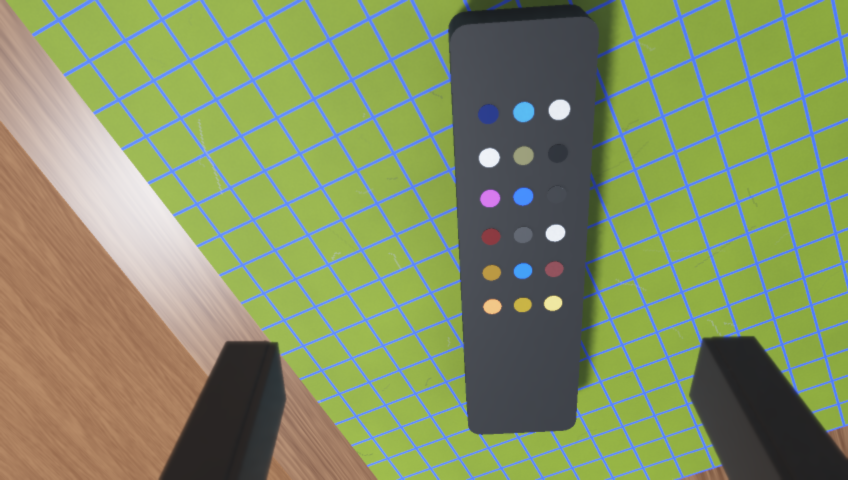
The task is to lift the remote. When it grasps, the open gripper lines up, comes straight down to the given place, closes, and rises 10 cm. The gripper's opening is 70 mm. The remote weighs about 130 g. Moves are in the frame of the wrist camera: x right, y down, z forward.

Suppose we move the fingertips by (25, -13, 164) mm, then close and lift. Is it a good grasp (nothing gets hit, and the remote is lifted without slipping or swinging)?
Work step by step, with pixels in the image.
Open fingertips: (425, 263) and (597, 261)
Their height above the table: 5 mm
Way in: clear.
The fingers overlap it by 14 mm from their tips.
Width at the pads: 47 mm
Once gripped, the pads press on it head-on.
Weight: about 130 g
Center of mass: (519, 249), 8 mm horizontally from the middle of where it's gripped
The pads can hold that.
Answer: Yes.

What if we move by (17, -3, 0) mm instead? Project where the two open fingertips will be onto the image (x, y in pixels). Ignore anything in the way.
(382, 354) and (795, 351)

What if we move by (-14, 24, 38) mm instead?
(257, 445) and (568, 442)

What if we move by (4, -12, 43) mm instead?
(336, 285) and (637, 282)

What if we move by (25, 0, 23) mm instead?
(429, 348) and (775, 345)
